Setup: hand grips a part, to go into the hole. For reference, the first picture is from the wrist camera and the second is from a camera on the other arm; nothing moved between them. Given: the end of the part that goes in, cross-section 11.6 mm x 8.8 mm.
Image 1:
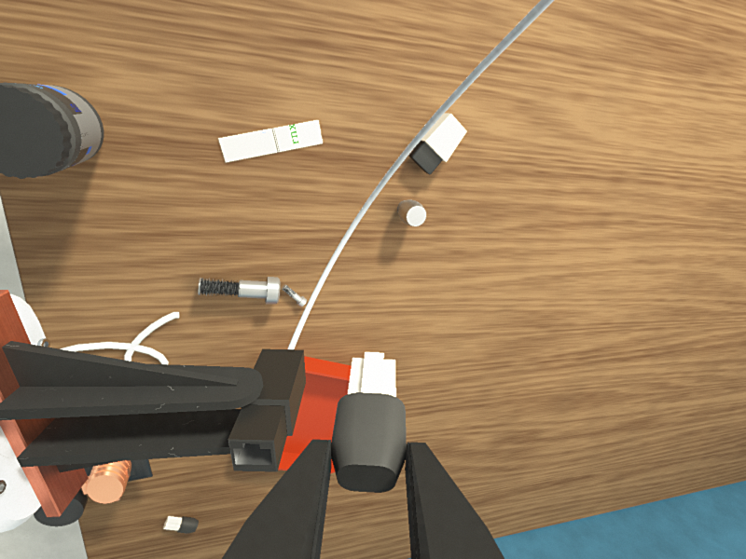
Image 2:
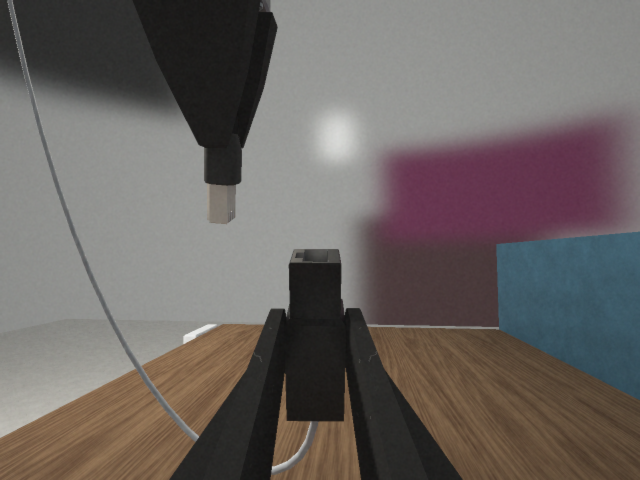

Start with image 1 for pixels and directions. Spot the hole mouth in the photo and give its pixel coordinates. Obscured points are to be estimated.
(253, 456)
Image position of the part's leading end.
(373, 367)
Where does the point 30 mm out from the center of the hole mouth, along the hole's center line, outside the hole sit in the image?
(219, 552)
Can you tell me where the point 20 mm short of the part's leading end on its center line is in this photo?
(370, 426)
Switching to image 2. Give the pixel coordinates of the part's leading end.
(222, 220)
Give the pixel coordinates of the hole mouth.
(315, 255)
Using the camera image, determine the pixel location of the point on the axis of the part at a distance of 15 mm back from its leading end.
(223, 182)
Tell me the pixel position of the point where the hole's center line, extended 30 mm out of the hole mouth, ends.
(315, 145)
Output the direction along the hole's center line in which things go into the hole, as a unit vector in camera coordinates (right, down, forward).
[0.00, 0.97, 0.24]
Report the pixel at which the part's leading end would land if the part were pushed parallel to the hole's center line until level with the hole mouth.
(223, 227)
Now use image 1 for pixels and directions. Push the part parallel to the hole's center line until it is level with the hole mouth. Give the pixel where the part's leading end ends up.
(374, 361)
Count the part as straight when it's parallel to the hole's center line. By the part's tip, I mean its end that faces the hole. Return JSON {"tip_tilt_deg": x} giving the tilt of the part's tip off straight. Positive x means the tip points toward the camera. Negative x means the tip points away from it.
{"tip_tilt_deg": 6}
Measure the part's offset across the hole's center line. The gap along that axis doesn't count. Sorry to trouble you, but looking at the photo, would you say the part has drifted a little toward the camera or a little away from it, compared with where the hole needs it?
toward
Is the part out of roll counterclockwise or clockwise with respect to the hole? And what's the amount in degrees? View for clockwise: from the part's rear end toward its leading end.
1° clockwise
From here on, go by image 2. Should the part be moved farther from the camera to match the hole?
No
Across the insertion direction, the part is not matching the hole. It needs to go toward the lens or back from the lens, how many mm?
Toward the lens, 45 mm.
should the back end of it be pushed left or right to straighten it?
left
